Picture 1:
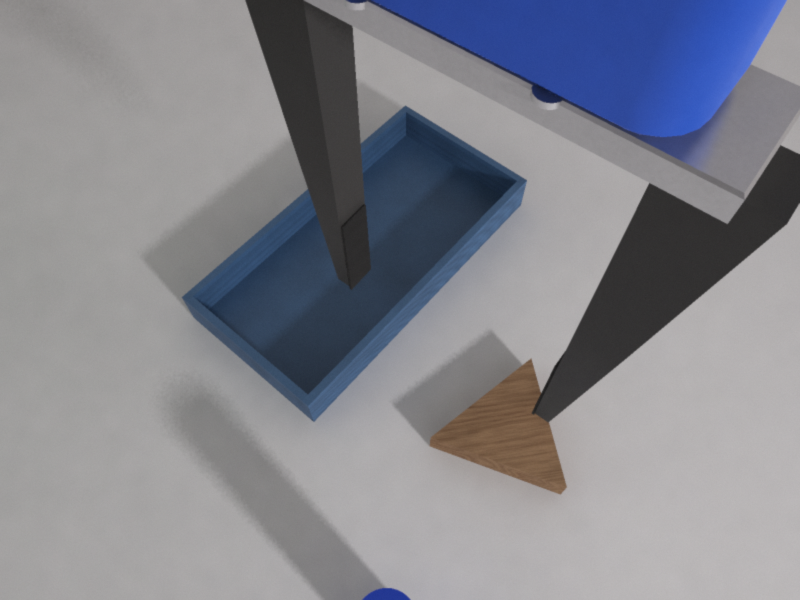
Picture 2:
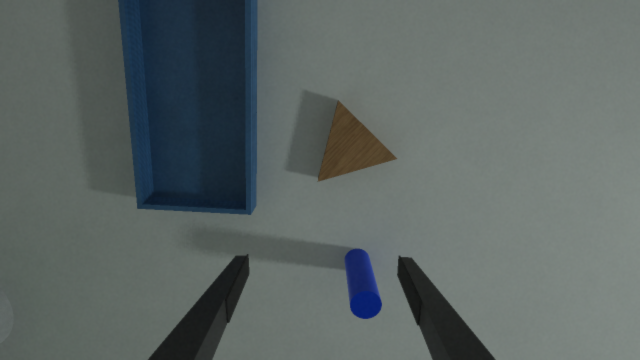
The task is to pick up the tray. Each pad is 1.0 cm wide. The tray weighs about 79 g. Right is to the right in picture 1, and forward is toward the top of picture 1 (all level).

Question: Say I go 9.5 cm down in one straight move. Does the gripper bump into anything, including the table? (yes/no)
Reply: no
